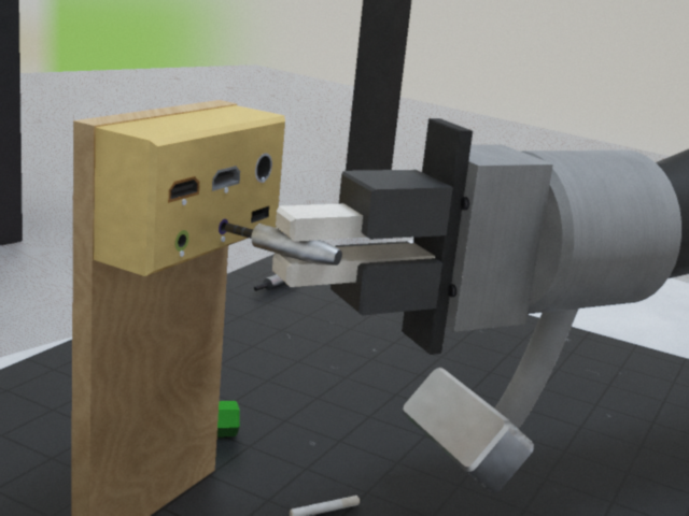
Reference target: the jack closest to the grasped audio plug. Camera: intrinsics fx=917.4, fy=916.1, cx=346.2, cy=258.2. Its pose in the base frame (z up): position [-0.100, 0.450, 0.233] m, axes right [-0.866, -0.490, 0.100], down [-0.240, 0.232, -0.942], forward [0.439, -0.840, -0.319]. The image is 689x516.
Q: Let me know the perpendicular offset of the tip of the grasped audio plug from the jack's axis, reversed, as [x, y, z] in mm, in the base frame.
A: [0.0, -0.6, -0.5]
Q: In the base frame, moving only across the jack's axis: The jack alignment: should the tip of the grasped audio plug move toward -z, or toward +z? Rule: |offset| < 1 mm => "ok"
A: ok
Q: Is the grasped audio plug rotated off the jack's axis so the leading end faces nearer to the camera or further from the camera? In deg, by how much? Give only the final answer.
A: further, 0.2°
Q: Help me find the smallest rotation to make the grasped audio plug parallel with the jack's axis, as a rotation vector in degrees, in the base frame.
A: [0, 0, 0]
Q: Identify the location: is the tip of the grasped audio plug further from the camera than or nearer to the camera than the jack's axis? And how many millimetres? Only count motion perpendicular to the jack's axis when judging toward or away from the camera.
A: nearer, 0.7 mm
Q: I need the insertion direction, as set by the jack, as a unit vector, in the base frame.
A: [1.00, 0.00, 0.00]
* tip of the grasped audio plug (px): (226, 227)
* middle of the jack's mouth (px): (223, 226)
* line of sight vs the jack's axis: 56.1°
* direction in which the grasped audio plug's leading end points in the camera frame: [-0.87, -0.24, 0.44]
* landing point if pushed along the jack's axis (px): (222, 225)
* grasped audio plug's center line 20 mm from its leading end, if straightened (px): (272, 239)
